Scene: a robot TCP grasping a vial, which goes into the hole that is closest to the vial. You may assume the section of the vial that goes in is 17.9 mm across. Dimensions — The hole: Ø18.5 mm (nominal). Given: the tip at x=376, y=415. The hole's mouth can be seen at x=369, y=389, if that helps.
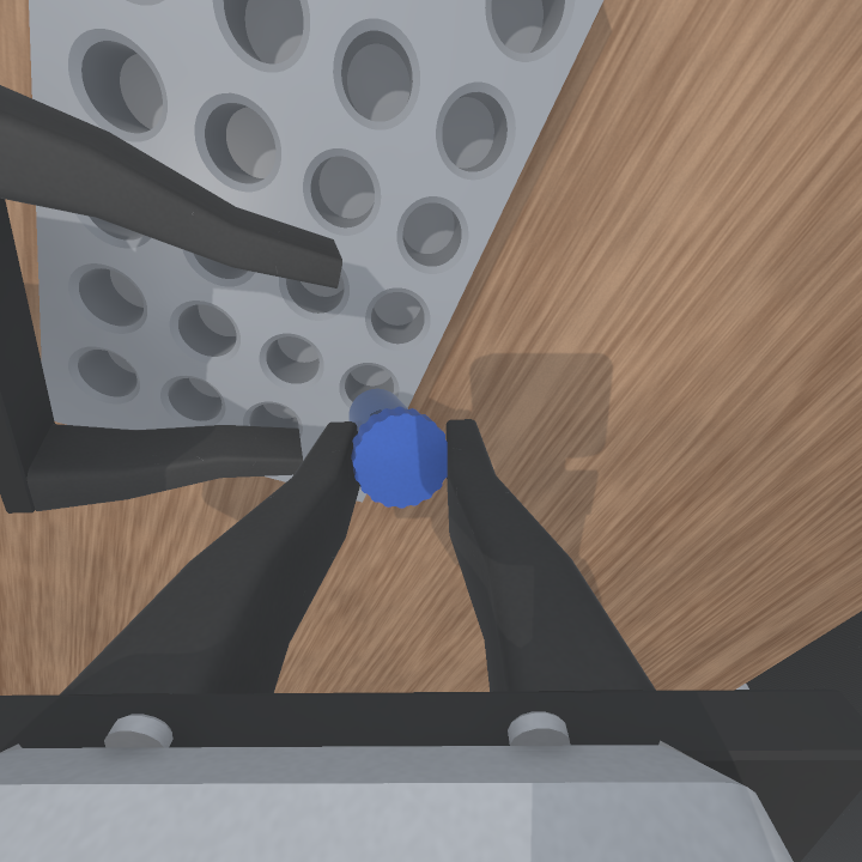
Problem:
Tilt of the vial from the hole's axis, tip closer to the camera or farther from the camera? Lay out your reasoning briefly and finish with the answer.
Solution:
Tip at x=376, y=415
30 mm back along its center line: x=391, y=441
If it were straight, that would be at x=373, y=475
The difference has a component of 30.1 px closer to the camera
At about 3.03 px/mm, that's 30.1 / 3.03 = 9.9 mm
Its back end leans asin(9.9 / 30) = 19° that way, so its tip points farther from the camera
=> farther

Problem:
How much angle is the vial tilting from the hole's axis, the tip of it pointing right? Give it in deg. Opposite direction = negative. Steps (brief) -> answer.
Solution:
Tip at x=376, y=415
30 mm back along its center line: x=391, y=441
If it were straight, that would be at x=373, y=475
The difference has a component of 15.5 px right
At about 3.85 px/mm, that's 15.5 / 3.85 = 4.0 mm
Its back end leans asin(4.0 / 30) = 8° that way, so its tip points left
=> -8

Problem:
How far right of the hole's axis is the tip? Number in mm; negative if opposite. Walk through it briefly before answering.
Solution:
Tip at x=376, y=415, hole at x=369, y=389
Gap along the axis ≈ 24.4 mm
Pushed straight in, it lands at x=378, y=380
Its miss has a component of 8.2 px right
Scale that way ≈ 2.72 px/mm
Offset = 8.2 / 2.72 = 3.0 mm
=> 3.0

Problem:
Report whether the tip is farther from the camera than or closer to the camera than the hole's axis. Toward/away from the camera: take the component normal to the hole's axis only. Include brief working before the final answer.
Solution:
Tip at x=376, y=415, hole at x=369, y=389
Gap along the axis ≈ 24.4 mm
Pushed straight in, it lands at x=378, y=380
Its miss has a component of 10.1 px closer to the camera
Scale that way ≈ 2.38 px/mm
Offset = 10.1 / 2.38 = 4.2 mm
=> closer

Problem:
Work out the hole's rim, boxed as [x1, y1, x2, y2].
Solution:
[344, 367, 394, 410]

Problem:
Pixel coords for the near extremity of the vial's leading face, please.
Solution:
x=377, y=390

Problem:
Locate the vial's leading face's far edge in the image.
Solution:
x=376, y=439

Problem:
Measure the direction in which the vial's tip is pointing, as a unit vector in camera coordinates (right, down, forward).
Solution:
[-0.25, -0.26, 0.93]

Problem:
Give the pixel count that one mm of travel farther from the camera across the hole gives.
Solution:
2.4
